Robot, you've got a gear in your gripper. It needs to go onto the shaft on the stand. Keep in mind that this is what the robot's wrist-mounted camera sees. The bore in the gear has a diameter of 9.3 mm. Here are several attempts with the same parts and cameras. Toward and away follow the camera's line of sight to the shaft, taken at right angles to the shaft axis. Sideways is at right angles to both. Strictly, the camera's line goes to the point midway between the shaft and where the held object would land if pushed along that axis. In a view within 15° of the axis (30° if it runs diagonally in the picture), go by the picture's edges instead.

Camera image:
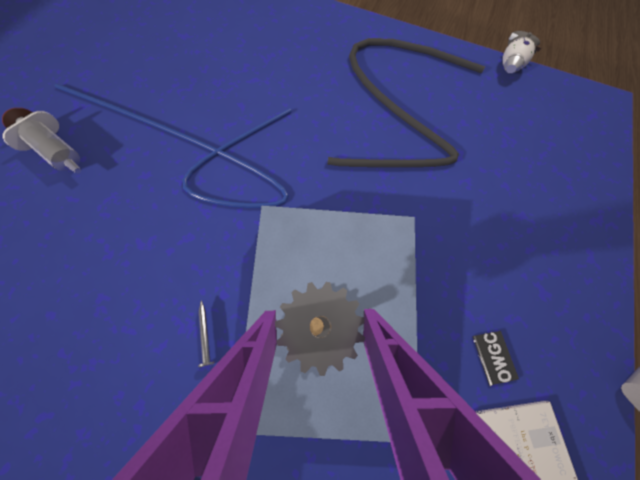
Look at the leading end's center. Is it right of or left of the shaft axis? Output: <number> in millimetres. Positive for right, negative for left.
2.2
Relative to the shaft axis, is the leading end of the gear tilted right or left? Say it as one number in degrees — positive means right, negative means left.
0.0
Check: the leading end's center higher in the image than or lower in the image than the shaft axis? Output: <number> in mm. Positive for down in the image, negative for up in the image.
0.0
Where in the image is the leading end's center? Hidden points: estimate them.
(319, 326)
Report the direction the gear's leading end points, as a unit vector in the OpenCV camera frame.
[-0.05, 0.26, 0.97]

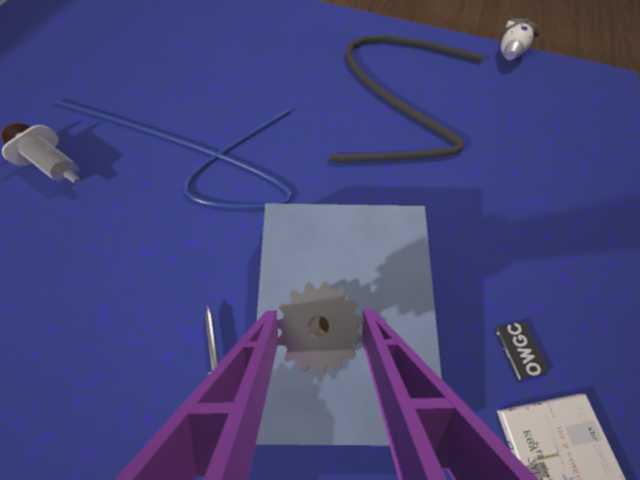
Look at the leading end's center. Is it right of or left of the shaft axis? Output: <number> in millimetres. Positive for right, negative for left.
-3.5
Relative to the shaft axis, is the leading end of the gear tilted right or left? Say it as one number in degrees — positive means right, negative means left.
7.2
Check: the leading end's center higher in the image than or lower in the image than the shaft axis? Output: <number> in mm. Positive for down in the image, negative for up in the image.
2.0
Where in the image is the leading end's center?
(320, 326)
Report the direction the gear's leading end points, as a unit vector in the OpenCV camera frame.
[0.11, 0.28, 0.95]

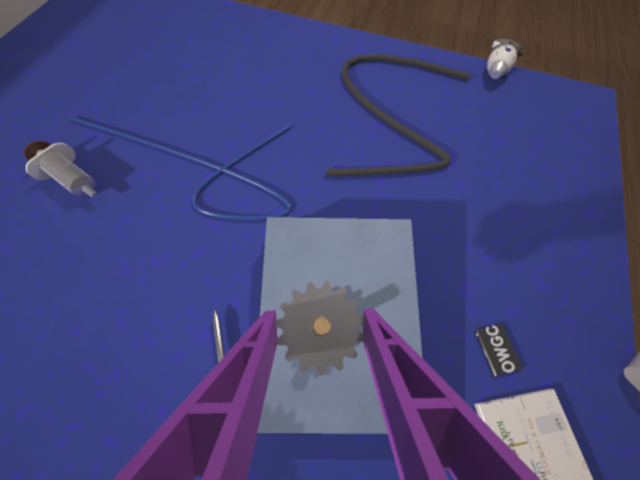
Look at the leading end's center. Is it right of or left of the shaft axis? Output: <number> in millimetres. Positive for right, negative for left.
-1.3
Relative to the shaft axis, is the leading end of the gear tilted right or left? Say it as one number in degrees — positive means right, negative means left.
1.0
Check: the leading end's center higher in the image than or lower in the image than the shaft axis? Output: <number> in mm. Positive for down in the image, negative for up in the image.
1.7
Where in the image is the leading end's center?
(320, 327)
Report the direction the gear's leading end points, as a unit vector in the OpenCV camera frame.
[0.00, 0.35, 0.94]

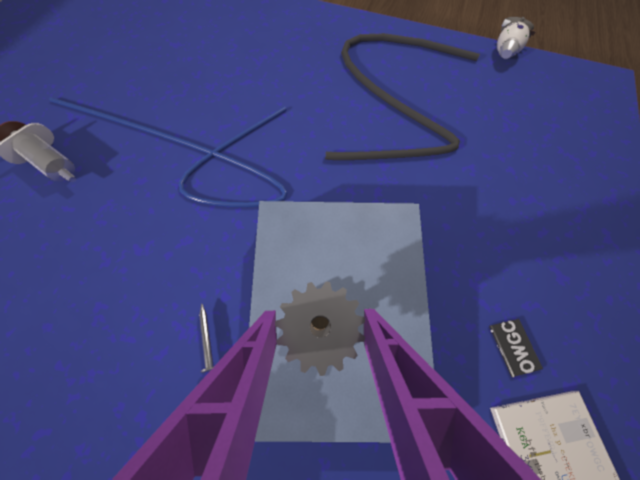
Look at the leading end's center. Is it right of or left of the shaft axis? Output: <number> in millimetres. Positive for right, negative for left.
0.1
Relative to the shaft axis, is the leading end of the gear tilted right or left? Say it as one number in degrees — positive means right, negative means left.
0.0
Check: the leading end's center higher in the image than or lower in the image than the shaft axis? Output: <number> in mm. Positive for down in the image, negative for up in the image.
3.6
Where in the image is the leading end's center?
(320, 327)
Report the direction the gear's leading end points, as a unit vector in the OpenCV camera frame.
[-0.02, 0.29, 0.96]

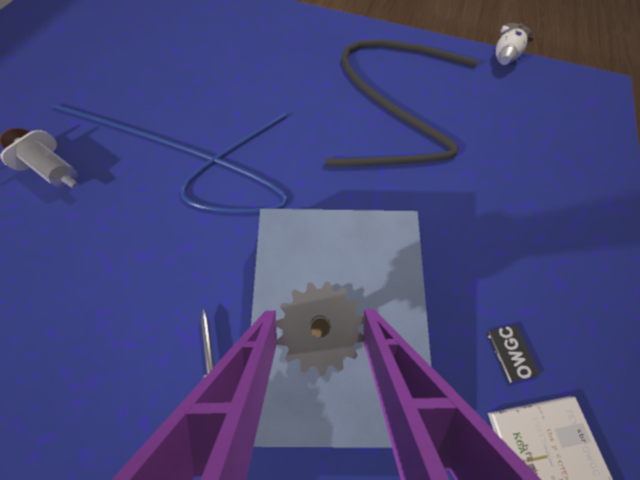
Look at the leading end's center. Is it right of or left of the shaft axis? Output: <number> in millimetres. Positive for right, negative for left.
0.0
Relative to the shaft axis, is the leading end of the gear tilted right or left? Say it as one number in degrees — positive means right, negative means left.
0.0
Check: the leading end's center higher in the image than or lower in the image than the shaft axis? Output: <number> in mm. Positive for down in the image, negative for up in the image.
0.0
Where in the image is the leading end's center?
(320, 327)
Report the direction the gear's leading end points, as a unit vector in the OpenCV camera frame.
[-0.02, 0.29, 0.96]

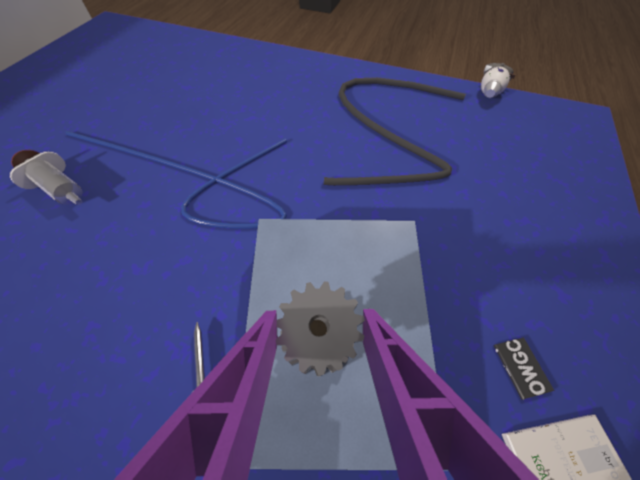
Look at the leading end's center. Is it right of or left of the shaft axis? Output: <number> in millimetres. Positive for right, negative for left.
1.4
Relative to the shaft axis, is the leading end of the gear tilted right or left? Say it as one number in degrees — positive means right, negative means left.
3.9
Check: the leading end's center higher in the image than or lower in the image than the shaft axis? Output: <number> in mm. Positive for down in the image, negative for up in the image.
-0.3
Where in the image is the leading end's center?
(320, 327)
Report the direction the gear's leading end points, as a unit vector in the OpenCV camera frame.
[0.05, 0.35, 0.93]

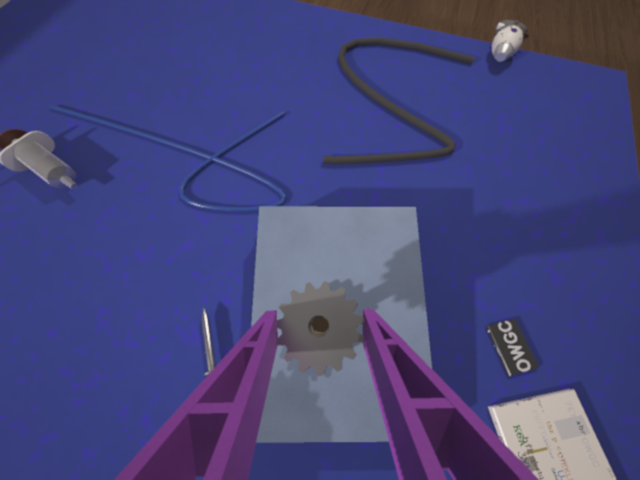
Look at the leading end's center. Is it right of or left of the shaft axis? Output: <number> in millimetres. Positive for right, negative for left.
0.2
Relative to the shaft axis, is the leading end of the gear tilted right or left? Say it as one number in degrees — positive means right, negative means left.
6.7
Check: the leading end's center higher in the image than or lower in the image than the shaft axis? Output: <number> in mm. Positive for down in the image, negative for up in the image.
2.3
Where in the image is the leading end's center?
(320, 327)
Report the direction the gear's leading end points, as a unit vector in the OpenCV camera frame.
[0.10, 0.29, 0.95]

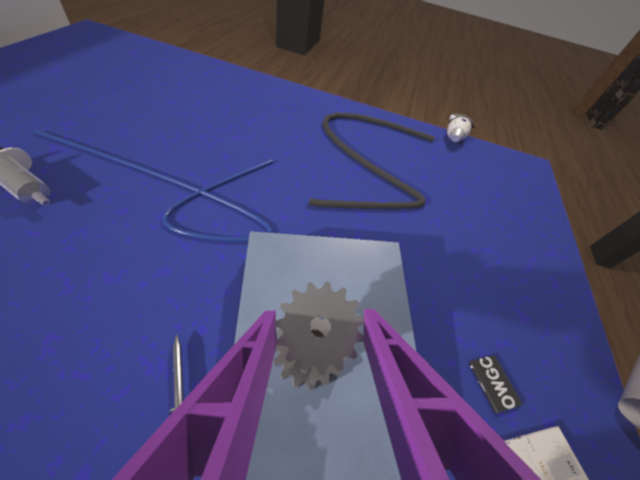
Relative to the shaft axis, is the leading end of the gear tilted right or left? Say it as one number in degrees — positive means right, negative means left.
0.4
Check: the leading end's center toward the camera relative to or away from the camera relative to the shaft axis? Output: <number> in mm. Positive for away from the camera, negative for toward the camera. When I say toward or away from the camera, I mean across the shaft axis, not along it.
4.4
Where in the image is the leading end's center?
(320, 327)
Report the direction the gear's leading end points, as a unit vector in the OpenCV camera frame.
[-0.02, 0.29, 0.96]
